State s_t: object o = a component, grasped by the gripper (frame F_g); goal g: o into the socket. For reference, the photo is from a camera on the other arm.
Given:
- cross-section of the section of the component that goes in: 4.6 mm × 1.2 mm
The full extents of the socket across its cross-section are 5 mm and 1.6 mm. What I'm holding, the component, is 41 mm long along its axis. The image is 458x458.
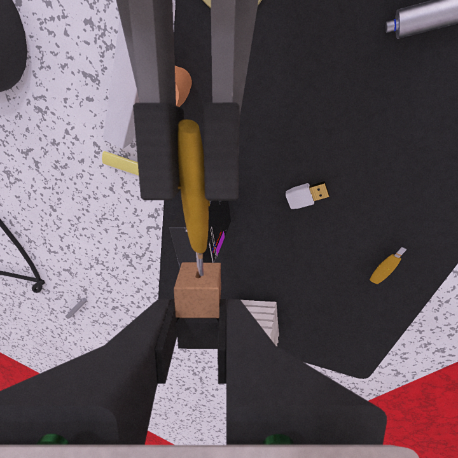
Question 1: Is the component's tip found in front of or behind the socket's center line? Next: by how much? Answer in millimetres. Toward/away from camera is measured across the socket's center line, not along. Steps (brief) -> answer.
Tip at (200, 270), socket at (198, 274)
Gap along the axis ≈ 8.8 mm
Pushed straight in, it lands at (201, 297)
Its miss has a component of 23.6 px toward the viewer
Scale that way ≈ 1.71 px/mm
Offset = 23.6 / 1.71 = 13.8 mm
=> 13.8 mm in front

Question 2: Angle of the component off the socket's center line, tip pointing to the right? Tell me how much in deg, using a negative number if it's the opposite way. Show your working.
Tip at (200, 270)
30 mm back along its center line: (192, 173)
If it were straight, that would be at (196, 161)
The difference has a component of 4.3 px to the left
At about 4.34 px/mm, that's 4.3 / 4.34 = 1.0 mm
Its rear end leans asin(1.0 / 30) = 2° that way, so its tip points to the right
=> 2

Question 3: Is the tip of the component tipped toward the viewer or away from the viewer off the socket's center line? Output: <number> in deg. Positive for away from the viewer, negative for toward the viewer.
16
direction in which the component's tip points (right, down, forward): [0.01, 0.79, 0.62]
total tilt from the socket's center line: 16°
